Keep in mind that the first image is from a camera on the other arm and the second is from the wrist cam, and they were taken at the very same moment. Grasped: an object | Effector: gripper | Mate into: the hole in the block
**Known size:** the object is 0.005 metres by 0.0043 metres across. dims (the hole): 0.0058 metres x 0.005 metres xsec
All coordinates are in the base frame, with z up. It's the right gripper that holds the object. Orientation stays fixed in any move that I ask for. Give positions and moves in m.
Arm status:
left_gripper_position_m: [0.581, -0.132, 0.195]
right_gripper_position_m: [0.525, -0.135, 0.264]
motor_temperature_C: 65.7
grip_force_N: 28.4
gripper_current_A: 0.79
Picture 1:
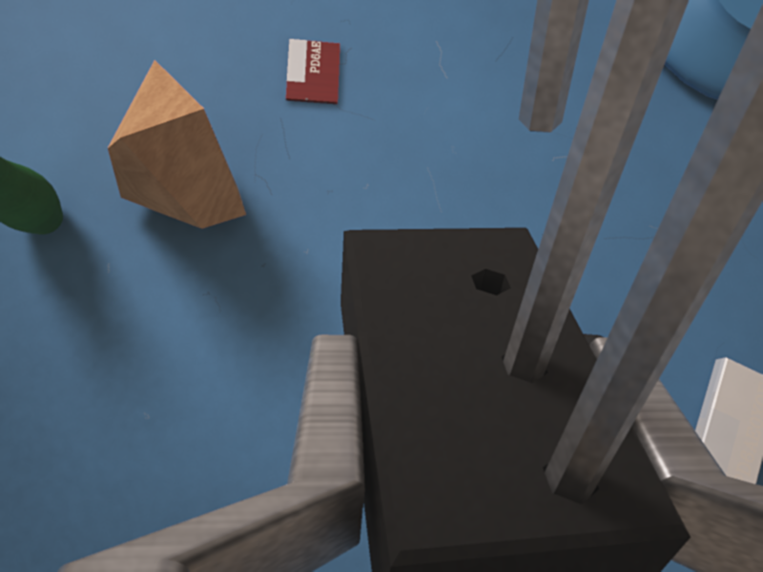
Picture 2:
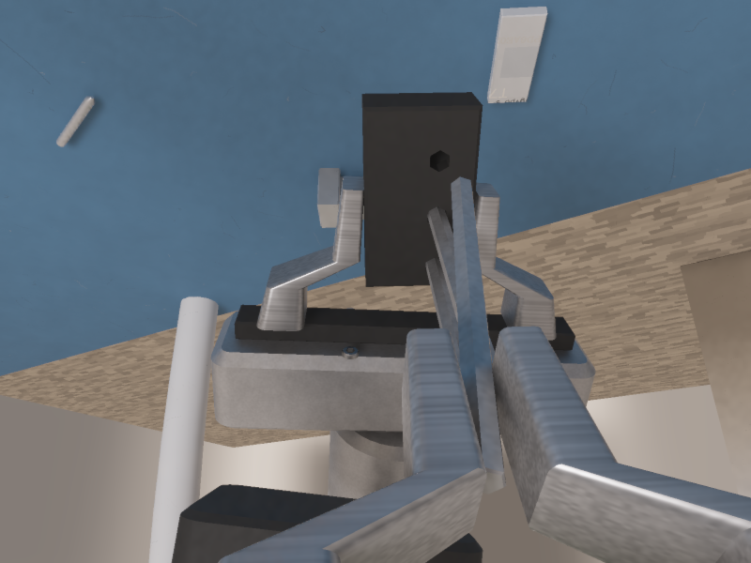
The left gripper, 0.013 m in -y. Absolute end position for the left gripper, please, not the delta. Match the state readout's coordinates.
[0.581, -0.145, 0.195]
